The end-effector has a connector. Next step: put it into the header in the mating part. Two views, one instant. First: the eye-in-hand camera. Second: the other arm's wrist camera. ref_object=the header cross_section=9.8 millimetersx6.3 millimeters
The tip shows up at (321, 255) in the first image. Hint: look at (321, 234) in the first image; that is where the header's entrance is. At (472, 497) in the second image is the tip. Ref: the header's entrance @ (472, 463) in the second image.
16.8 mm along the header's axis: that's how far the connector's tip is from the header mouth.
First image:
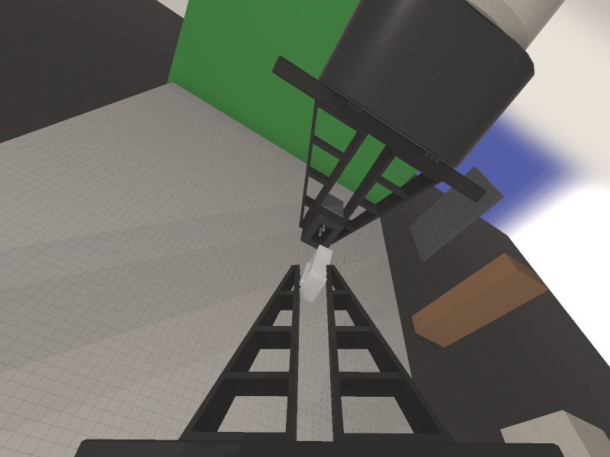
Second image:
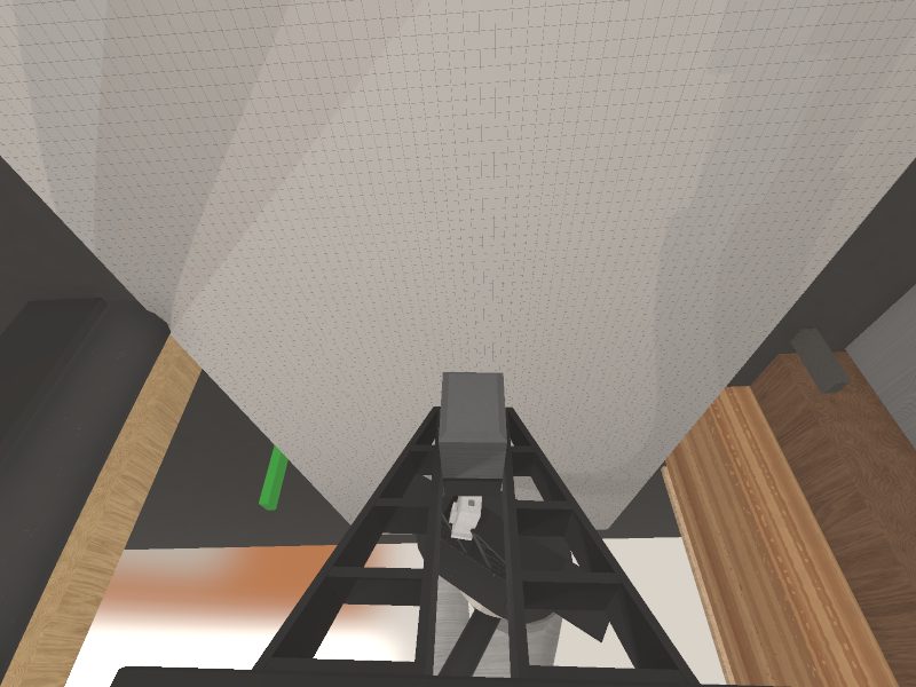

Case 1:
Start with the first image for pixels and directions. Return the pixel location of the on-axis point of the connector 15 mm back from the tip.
(313, 280)
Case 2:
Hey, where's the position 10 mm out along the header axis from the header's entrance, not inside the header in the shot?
(320, 248)
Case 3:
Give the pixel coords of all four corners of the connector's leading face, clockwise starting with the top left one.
(319, 243), (332, 250), (322, 267), (310, 260)
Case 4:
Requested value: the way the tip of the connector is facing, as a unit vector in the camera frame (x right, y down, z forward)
[0.23, -0.47, 0.85]
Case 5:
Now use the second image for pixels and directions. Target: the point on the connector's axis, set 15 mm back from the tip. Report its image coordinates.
(464, 515)
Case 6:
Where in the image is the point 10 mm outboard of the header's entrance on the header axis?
(472, 481)
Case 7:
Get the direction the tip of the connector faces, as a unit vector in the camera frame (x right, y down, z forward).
[0.11, -0.64, -0.76]
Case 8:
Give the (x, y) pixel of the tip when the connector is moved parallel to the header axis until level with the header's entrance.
(472, 470)
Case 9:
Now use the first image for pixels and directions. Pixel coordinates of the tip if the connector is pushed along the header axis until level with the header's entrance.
(323, 232)
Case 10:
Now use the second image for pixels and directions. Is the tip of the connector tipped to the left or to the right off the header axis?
right
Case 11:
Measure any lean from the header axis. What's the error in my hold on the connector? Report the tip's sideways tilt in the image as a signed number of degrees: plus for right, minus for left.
8°
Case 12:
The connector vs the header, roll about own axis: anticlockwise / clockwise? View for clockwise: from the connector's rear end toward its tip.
anticlockwise
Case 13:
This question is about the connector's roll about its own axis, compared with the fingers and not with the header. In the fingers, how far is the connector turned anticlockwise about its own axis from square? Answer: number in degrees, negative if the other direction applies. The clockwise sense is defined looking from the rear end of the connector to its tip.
-26
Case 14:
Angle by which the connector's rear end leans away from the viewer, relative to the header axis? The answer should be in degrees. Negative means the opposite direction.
+1
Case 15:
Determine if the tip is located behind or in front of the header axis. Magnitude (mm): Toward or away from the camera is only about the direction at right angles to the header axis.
in front, 2 mm
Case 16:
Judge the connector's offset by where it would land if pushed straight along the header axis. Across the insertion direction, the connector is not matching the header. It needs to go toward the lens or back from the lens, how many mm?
Back from the lens, 2 mm.
